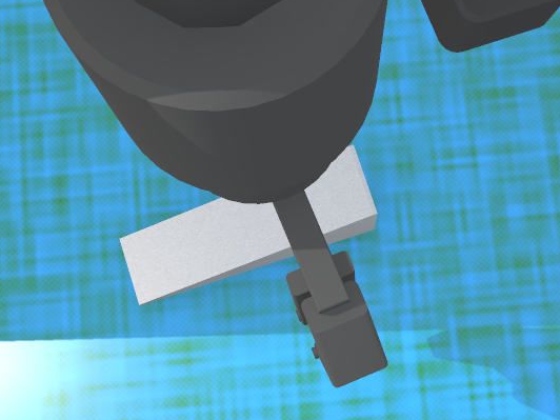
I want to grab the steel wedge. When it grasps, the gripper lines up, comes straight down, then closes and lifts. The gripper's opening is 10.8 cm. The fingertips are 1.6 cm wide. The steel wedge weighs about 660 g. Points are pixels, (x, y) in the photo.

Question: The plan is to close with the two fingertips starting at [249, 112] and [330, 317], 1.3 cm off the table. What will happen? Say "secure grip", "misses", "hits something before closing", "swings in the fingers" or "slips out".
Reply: secure grip
